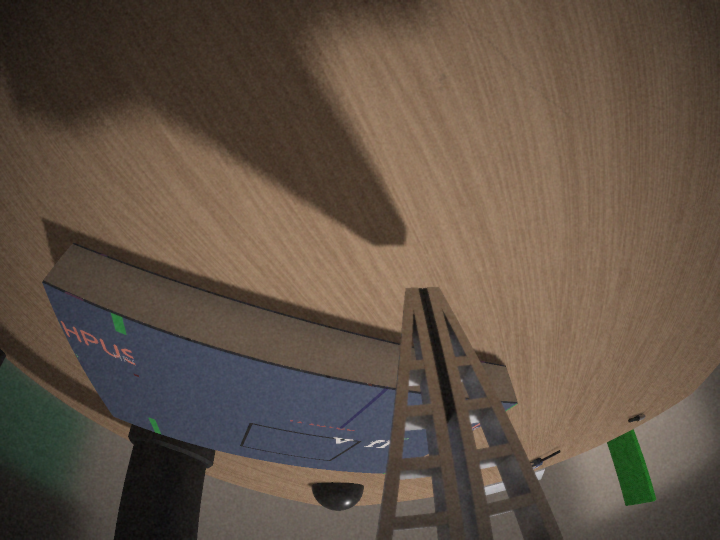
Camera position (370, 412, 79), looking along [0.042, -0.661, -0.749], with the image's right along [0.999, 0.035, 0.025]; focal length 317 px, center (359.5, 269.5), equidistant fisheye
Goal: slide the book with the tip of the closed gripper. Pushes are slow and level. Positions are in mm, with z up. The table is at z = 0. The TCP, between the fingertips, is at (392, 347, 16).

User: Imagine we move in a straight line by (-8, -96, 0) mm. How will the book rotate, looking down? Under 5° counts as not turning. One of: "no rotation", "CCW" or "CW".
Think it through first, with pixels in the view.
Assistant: The push goes from (421, 295) to (372, 419).
In the view, it goes mostly down.
The center of mass is at (271, 412). Projected to the push's height, it's at (270, 418).
The push's line passes right of the center of mass.
Pushing down, right of the center of mass, turns it clockwise.
Answer: CW

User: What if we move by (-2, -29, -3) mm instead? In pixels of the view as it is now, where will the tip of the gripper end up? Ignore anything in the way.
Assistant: (401, 343)

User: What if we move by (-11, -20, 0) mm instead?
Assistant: (378, 335)
